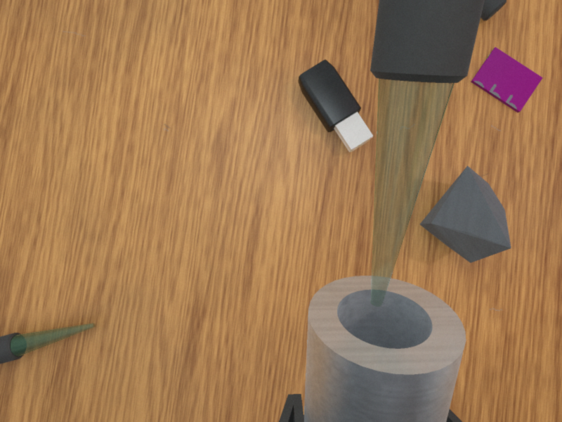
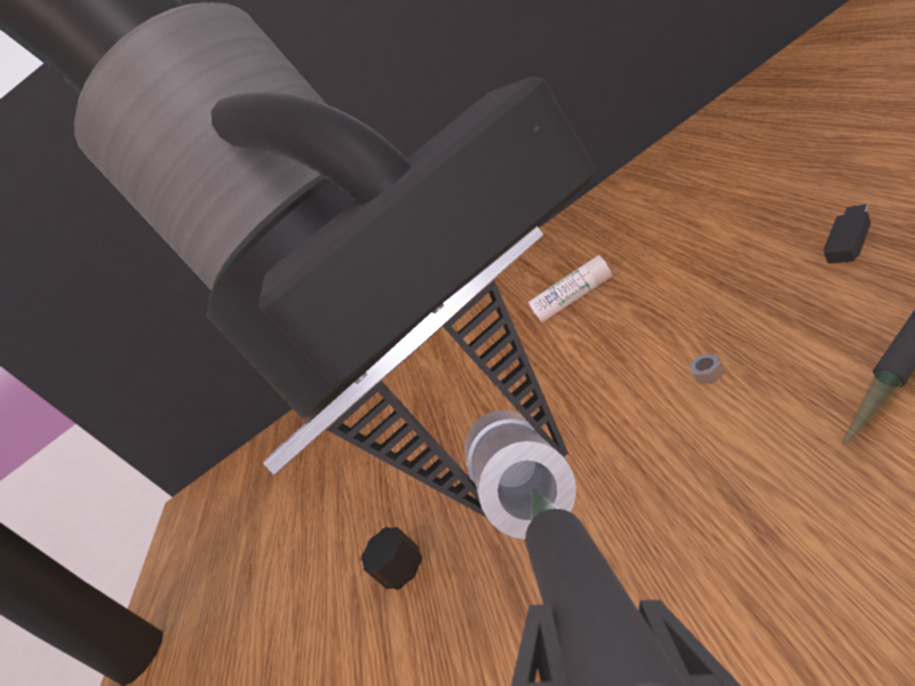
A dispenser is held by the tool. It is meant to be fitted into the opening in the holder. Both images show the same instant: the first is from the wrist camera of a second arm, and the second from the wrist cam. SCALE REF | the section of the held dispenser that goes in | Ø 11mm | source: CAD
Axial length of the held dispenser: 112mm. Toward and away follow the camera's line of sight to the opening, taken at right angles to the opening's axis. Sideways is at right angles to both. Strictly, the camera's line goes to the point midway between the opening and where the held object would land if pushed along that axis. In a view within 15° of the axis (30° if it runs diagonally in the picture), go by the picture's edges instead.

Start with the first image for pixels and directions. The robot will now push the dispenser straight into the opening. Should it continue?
No. Tilt the dispenser's back end 2° to the left, pivoting on its tip. Then slide it straight in.

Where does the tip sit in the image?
(376, 302)

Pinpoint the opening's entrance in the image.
(383, 315)

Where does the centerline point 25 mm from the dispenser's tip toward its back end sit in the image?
(397, 182)

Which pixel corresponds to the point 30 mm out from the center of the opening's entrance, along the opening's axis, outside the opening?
(403, 166)

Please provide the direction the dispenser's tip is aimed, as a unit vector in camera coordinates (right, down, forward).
[-0.04, 0.92, 0.39]

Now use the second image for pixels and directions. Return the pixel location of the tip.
(534, 492)

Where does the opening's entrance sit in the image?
(527, 490)

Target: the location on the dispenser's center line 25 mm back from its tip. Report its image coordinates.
(545, 516)

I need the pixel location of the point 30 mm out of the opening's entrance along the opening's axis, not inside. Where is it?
(544, 519)

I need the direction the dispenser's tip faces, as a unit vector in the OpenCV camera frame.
[0.01, 0.00, 1.00]

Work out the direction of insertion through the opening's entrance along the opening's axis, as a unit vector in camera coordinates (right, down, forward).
[-0.03, 0.00, 1.00]

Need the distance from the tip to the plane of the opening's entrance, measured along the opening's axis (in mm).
2.1 mm

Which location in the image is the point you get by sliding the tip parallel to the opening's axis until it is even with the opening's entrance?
(533, 490)

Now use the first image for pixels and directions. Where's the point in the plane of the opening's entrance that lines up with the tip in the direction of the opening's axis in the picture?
(375, 311)
